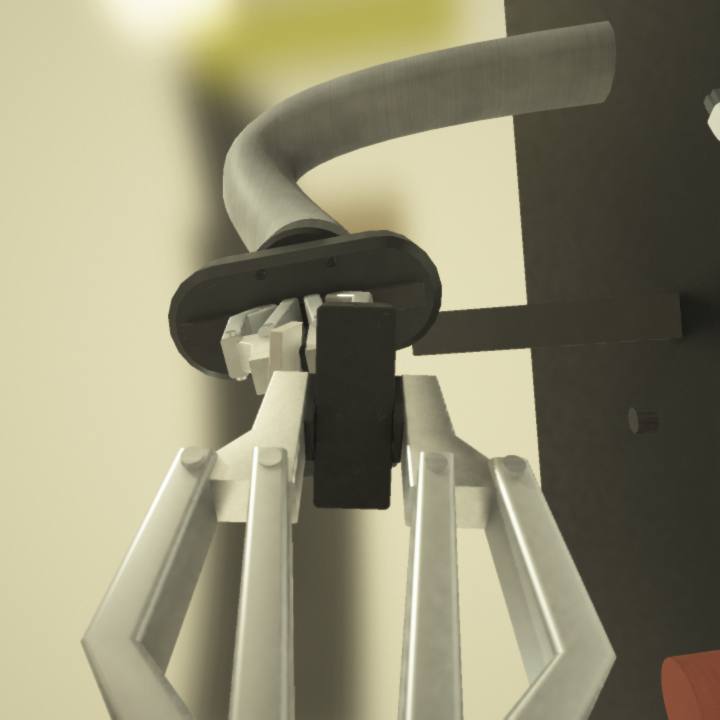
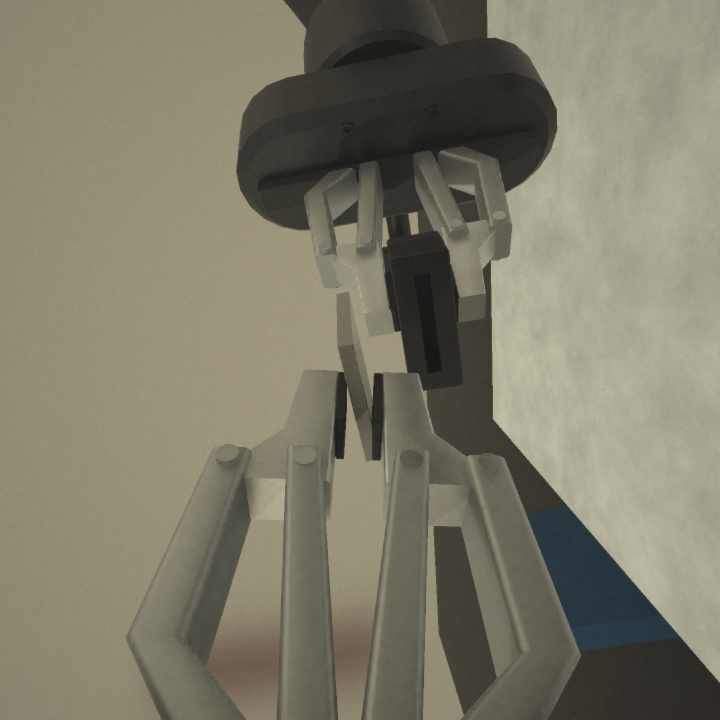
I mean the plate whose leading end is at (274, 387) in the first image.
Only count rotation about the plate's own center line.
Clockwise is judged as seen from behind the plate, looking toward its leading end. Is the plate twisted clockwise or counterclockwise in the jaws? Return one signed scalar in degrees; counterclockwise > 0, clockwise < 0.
13
